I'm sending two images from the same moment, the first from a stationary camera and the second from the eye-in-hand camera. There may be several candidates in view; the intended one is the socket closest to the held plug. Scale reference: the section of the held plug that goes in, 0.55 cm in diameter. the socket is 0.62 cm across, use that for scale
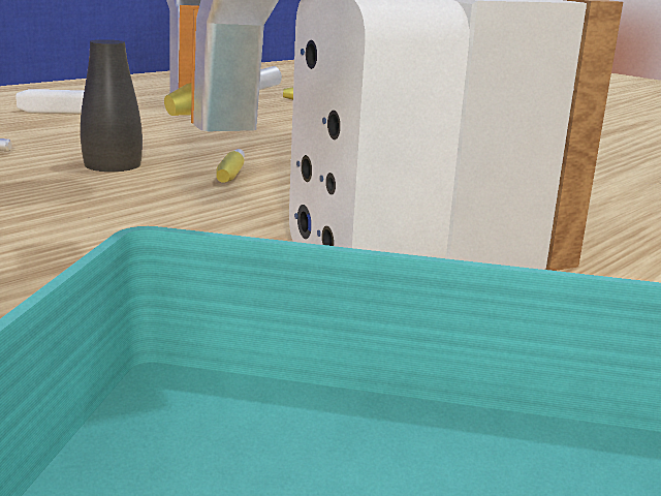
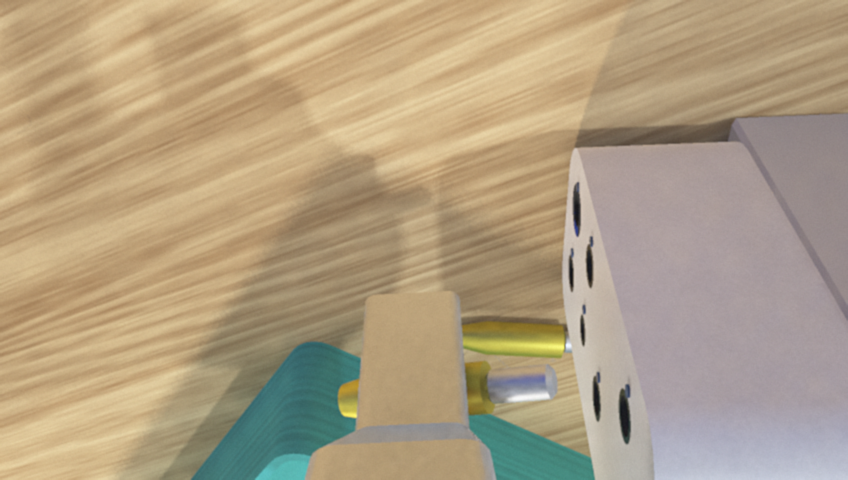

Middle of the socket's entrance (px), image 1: (311, 54)
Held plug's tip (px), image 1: (277, 74)
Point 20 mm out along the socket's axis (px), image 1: (246, 55)
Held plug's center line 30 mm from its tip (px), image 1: (191, 99)
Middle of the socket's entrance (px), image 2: (624, 416)
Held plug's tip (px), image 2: (554, 381)
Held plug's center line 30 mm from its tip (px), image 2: (381, 396)
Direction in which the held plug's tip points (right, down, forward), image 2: [0.93, -0.15, -0.35]
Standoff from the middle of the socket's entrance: 9.9 mm
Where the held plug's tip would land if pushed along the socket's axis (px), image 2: (618, 379)
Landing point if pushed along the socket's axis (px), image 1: (308, 74)
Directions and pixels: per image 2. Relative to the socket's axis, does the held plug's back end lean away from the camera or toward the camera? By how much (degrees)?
Away, 19°
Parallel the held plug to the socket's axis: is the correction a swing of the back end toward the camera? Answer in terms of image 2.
Yes
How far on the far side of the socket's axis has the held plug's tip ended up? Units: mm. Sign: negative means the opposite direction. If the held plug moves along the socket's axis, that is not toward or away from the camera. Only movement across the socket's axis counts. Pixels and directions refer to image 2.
2.6
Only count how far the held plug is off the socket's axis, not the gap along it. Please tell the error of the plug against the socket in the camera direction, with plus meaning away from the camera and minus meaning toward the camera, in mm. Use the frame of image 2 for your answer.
+2.6 mm
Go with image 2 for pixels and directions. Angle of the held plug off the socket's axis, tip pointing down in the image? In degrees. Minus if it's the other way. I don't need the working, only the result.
-3
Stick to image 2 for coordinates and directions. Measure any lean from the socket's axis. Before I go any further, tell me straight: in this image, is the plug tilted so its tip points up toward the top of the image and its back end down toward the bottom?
Yes
